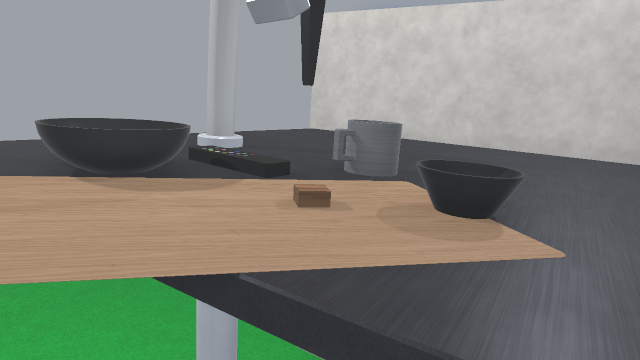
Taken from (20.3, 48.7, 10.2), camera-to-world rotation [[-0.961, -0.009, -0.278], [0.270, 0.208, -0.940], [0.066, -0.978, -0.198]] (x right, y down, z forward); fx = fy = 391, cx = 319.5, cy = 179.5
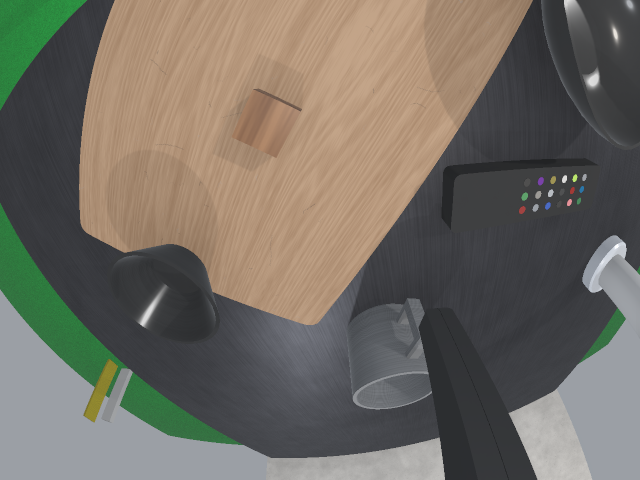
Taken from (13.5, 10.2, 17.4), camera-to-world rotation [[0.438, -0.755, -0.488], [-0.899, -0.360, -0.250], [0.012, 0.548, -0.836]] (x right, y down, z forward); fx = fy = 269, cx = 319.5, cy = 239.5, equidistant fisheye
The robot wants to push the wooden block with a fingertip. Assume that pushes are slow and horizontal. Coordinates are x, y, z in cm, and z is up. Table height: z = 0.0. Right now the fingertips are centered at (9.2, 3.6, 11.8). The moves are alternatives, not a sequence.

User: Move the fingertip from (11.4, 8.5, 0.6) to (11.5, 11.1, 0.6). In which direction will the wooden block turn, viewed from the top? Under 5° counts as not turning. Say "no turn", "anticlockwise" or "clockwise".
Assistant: anticlockwise

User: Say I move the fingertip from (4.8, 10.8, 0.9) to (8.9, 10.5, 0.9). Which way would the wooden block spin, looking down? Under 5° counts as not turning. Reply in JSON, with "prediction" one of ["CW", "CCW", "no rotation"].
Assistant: {"prediction": "CCW"}

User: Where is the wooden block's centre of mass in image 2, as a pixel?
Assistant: (267, 122)

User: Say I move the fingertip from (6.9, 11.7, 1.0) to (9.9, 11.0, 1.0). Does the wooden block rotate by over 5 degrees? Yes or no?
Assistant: Yes

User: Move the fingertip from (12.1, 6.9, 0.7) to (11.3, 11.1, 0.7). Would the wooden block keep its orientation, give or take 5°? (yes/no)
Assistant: no

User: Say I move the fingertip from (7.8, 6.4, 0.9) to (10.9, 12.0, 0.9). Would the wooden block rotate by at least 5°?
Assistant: Yes
